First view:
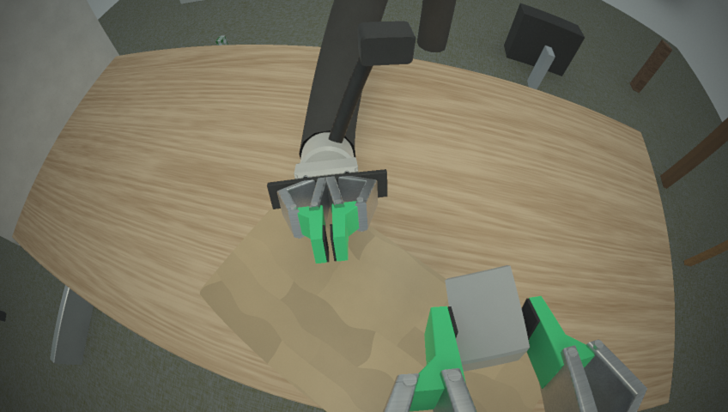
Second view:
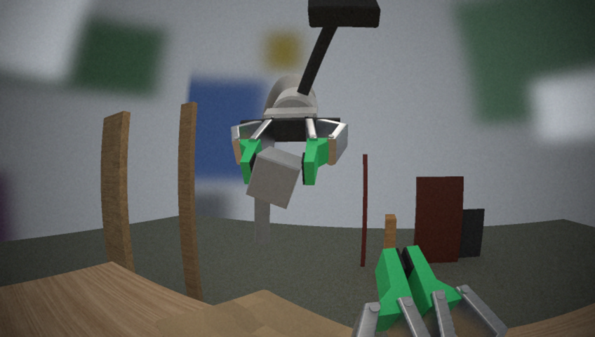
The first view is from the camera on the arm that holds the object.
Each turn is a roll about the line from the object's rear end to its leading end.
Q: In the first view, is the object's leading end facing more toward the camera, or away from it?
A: Away
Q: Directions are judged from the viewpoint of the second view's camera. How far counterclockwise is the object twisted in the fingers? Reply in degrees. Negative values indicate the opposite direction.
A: -20
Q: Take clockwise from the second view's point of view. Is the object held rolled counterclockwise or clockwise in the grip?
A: Clockwise
